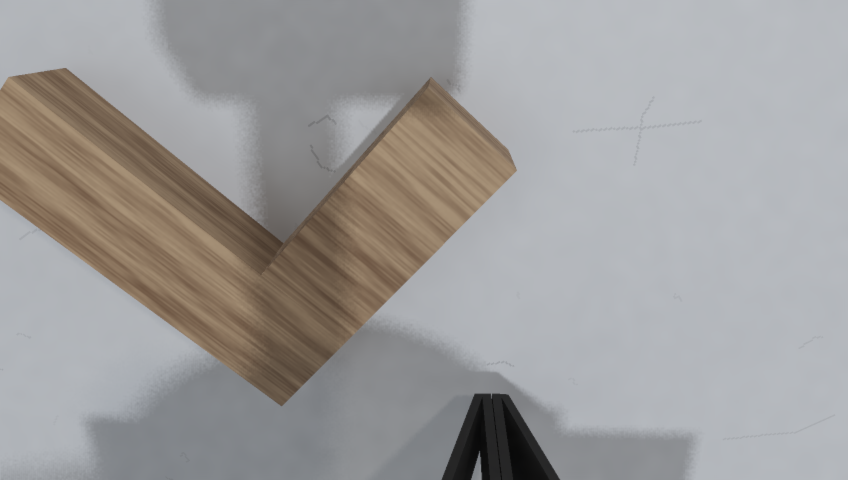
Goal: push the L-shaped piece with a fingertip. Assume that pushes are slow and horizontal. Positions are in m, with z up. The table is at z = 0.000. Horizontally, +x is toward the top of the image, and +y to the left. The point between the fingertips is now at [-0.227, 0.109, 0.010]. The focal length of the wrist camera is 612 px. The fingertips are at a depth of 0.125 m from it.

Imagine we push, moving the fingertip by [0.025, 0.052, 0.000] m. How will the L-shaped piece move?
It slides, and turns clockwise by about 25° (seen from above).
